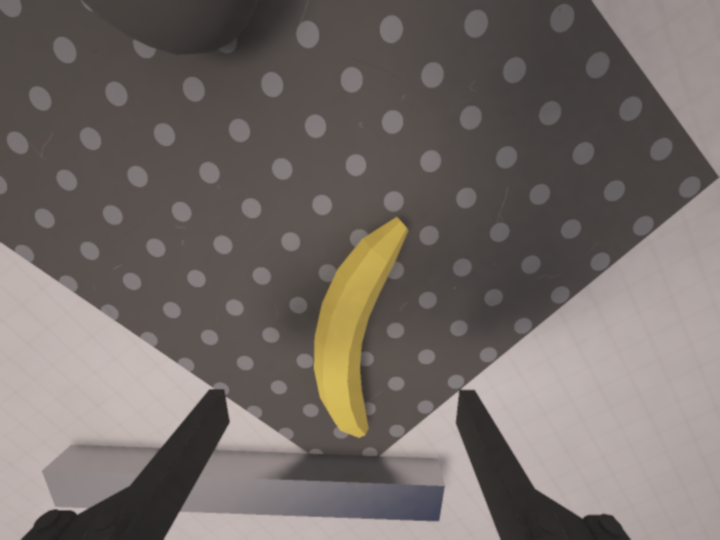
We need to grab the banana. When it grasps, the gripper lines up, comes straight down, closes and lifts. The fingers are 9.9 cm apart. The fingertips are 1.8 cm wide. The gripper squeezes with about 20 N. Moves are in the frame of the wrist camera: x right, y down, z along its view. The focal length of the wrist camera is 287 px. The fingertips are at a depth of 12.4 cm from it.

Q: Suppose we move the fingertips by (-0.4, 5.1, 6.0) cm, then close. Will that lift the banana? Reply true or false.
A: false

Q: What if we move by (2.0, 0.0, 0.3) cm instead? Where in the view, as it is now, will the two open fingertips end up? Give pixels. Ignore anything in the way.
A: (274, 403) and (499, 404)

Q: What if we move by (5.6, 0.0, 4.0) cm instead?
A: (358, 372) and (532, 373)

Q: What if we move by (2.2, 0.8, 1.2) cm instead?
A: (285, 410) and (495, 411)

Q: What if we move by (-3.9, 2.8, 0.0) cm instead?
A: (138, 472) and (367, 473)
